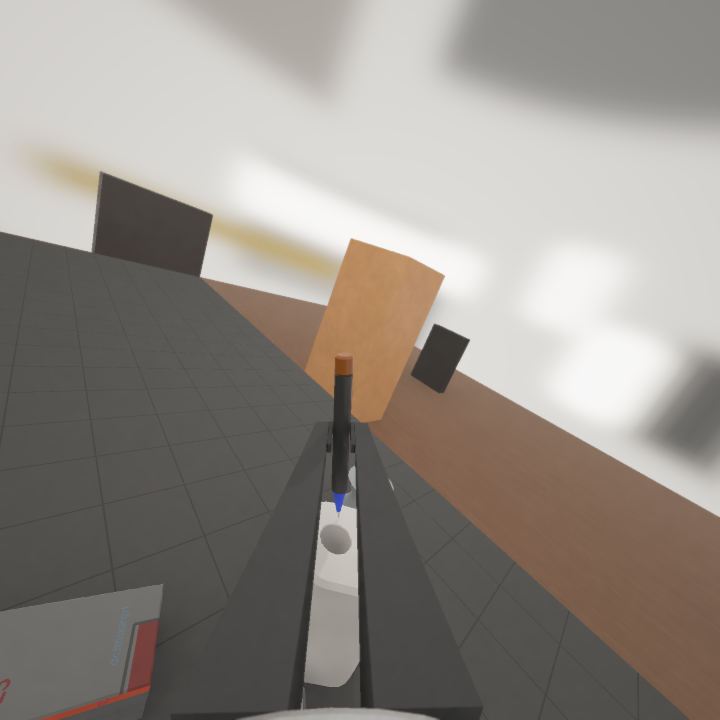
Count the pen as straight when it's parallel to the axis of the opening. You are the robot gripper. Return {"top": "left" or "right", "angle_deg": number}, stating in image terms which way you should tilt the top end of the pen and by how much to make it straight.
{"top": "right", "angle_deg": 17}
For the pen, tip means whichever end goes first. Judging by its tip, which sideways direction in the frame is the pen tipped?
Right
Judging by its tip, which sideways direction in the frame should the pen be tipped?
Left
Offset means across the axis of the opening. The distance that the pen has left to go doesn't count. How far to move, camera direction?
11.3 mm toward the camera.
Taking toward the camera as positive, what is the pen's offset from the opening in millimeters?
-11.3 mm
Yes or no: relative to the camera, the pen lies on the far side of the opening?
Yes
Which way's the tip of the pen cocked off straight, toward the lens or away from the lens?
Away
